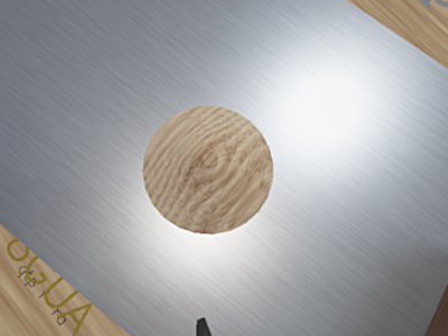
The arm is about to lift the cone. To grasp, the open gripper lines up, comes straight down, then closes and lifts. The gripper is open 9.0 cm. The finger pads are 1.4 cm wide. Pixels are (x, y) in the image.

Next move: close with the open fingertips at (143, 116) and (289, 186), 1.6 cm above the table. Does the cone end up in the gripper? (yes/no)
no
